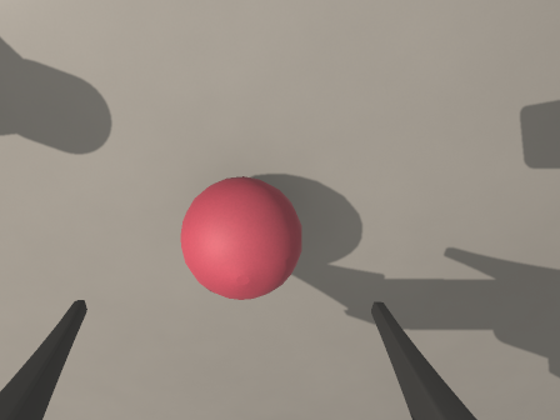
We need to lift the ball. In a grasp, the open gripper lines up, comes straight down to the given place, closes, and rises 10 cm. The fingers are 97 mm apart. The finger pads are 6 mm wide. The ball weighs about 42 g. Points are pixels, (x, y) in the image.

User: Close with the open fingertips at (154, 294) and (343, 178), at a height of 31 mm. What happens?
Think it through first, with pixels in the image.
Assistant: Way in: clear.
The fingers overlap it by 21 mm from their tips.
Width at the pads: 49 mm
Once gripped, the pads press on it about 10° from head-on.
Weight: about 42 g
Center of mass: (241, 236), 2 mm horizontally from the middle of where it's gripped
The pads can hold that.
Answer: It's held firmly, and lifts cleanly.
